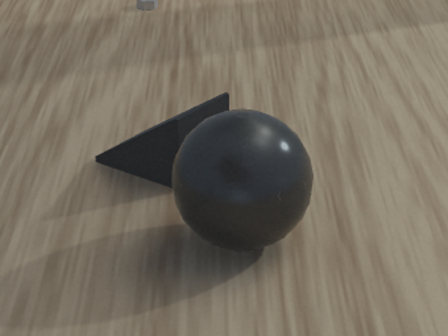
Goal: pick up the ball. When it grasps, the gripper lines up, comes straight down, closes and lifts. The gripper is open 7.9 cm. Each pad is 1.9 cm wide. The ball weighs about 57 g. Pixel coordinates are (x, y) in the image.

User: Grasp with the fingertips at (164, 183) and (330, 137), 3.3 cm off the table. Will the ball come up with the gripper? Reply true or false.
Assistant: true
